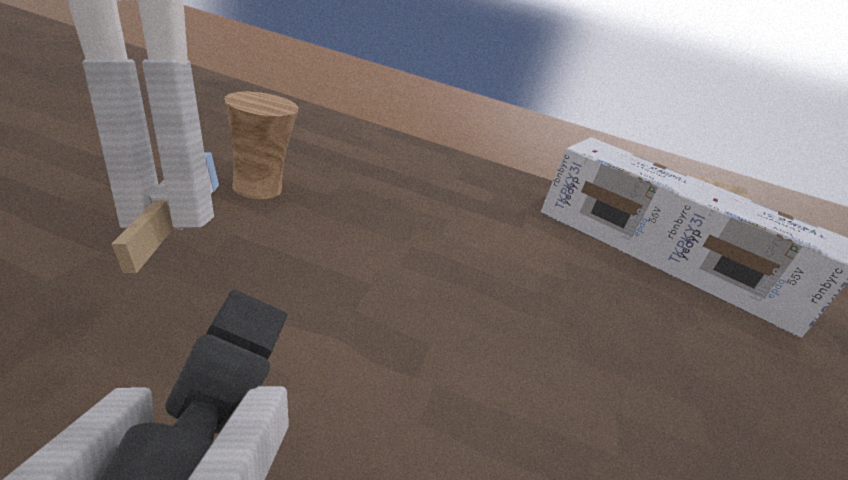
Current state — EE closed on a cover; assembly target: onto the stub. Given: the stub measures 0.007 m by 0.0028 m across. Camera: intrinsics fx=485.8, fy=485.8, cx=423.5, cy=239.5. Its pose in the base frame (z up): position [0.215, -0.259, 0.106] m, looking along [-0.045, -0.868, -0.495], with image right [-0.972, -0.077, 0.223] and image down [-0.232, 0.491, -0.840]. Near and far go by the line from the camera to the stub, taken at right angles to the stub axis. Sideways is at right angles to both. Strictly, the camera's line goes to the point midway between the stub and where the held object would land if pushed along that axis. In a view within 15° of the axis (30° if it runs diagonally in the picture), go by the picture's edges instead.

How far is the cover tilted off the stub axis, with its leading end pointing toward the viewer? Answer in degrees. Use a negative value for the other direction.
5
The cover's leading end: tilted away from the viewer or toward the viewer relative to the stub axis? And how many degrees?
5° toward
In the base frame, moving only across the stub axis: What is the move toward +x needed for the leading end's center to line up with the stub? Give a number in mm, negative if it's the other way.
25
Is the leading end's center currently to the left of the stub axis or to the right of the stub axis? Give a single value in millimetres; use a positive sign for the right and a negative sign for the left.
27
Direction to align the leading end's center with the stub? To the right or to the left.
Left
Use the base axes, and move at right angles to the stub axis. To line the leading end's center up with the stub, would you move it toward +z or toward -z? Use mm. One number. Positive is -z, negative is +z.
-11
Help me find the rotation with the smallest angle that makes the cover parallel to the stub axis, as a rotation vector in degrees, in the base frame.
[4, 0, 4]
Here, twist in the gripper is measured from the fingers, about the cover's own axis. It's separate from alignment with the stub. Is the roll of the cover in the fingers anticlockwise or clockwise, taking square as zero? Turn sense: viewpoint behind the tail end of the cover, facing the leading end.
Clockwise
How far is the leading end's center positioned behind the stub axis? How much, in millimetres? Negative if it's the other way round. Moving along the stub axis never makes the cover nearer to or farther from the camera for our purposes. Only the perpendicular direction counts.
0
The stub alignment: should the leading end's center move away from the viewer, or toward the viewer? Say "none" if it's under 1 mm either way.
none
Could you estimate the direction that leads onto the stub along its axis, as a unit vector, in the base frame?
[0.10, -0.99, 0.02]
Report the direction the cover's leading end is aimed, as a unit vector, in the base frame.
[0.03, -1.00, 0.09]
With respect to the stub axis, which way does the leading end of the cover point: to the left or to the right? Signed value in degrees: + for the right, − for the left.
2
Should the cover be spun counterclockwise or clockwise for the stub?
Counterclockwise
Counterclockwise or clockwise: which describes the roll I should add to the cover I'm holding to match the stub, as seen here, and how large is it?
Counterclockwise, 31°.
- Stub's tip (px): (124, 258)
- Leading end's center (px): (248, 324)
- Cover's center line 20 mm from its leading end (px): (208, 402)
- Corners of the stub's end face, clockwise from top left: (111, 243), (125, 243), (136, 273), (122, 273)
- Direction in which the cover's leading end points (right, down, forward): [0.06, -0.57, 0.82]
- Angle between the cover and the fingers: 24°
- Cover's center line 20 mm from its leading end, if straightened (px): (215, 398)
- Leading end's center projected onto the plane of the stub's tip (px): (249, 320)
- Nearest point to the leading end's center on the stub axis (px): (121, 261)
